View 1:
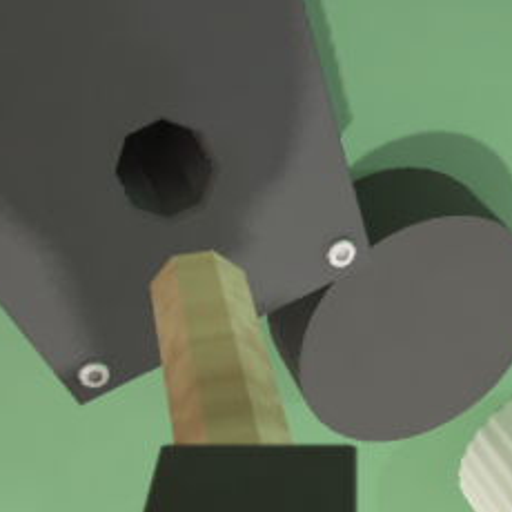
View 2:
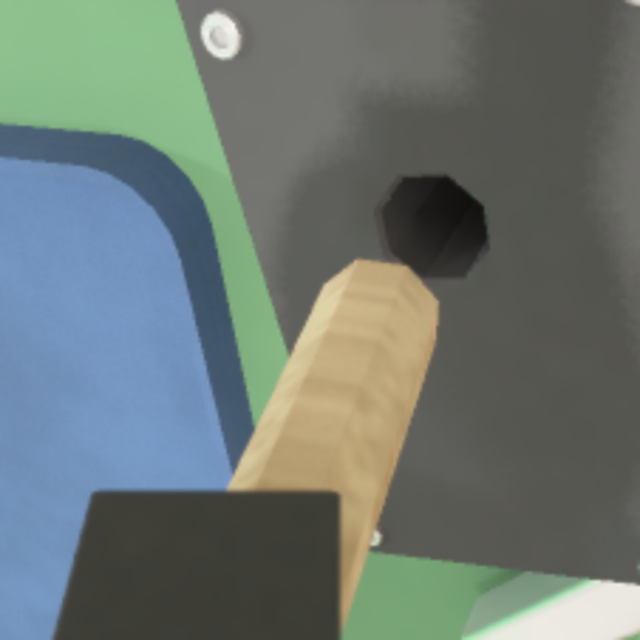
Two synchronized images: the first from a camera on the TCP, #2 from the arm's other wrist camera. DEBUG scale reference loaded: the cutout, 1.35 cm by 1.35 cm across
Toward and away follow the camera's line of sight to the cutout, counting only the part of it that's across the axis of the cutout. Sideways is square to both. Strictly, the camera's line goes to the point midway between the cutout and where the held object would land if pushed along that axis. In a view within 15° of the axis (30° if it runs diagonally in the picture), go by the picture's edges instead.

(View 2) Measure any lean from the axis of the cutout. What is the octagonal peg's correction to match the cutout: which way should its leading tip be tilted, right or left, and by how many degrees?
Right, 7 degrees
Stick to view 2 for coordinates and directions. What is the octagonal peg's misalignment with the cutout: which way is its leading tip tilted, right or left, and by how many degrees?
Left, 7 degrees
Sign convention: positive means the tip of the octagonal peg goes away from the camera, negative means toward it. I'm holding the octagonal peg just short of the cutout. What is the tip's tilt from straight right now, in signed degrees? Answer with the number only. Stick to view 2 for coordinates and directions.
5
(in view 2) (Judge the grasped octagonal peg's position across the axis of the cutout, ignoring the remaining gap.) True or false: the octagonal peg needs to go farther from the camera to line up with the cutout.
True
